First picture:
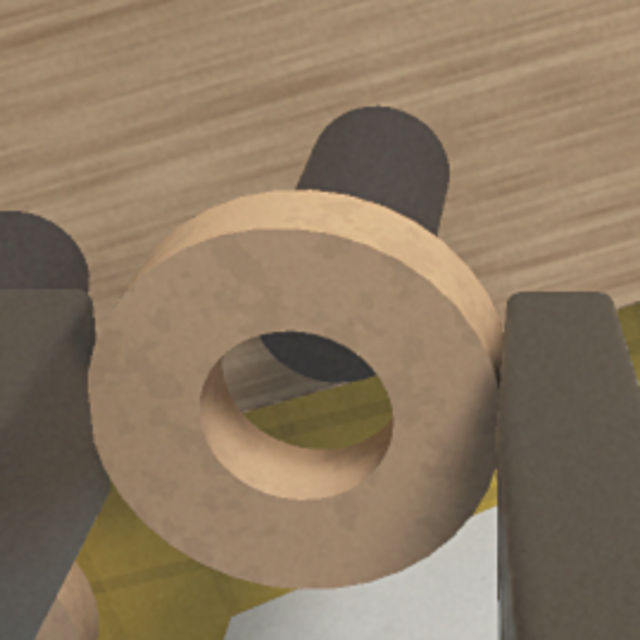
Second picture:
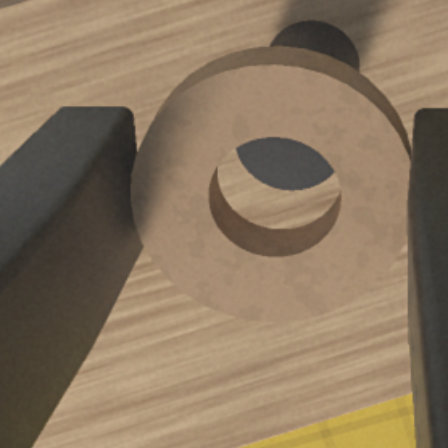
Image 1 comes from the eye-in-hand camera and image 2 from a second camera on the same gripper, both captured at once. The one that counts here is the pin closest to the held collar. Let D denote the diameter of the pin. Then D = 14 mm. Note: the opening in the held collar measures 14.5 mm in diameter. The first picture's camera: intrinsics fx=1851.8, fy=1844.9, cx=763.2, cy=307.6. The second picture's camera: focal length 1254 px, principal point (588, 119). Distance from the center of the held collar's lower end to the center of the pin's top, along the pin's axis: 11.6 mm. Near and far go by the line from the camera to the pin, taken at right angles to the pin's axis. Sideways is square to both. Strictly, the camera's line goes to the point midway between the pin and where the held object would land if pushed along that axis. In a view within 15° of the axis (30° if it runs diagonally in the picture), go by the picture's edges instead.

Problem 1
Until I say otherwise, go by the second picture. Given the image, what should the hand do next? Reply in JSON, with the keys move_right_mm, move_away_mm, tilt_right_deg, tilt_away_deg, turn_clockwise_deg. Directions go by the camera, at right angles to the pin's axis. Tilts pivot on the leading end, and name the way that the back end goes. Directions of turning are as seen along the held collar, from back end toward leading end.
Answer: {"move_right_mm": 0.0, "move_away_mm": -0.1, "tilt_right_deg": -2, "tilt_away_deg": 0, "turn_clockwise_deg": 0}
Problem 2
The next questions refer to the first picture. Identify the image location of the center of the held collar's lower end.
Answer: (315, 370)
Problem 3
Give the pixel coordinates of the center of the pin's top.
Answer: (334, 310)
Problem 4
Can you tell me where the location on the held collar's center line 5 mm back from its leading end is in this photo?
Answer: (303, 399)
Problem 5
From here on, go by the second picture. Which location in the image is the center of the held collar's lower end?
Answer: (280, 172)
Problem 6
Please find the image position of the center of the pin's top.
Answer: (291, 139)
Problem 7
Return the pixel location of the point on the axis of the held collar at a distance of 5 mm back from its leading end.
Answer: (277, 188)
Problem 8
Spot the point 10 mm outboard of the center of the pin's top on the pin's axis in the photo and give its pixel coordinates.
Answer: (282, 167)
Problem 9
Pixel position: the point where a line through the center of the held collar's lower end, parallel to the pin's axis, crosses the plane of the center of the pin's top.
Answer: (290, 139)
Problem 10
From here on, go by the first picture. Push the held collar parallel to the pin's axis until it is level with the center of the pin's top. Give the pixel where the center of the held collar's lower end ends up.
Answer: (335, 309)
